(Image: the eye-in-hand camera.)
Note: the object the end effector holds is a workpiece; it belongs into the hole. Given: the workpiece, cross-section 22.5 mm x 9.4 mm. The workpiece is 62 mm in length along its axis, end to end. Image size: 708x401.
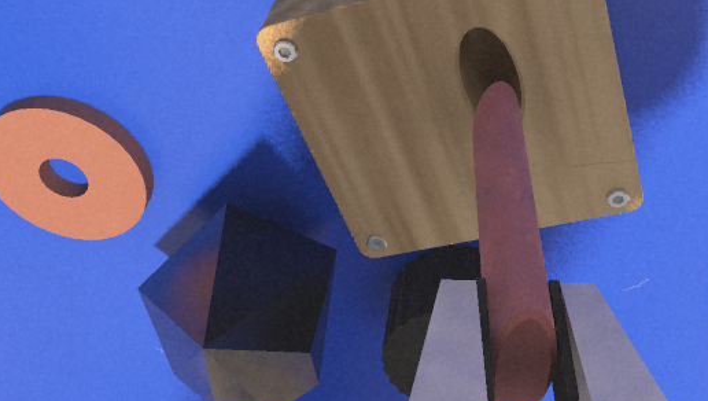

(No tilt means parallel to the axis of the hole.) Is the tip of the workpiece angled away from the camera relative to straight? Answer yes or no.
yes
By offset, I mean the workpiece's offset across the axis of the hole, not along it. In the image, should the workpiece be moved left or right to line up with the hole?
Left
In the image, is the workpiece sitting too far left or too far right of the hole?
Right
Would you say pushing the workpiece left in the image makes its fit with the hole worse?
No
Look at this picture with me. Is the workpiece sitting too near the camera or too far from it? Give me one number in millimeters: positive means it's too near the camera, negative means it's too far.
-6.4 mm
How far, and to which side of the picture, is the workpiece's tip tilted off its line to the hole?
4° to the left
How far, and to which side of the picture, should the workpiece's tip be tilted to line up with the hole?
4° to the right
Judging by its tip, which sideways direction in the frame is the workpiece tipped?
Left
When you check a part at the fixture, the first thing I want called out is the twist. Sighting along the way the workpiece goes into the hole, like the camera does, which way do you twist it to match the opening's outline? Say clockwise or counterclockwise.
counterclockwise
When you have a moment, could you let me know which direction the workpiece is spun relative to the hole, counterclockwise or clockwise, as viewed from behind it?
Clockwise
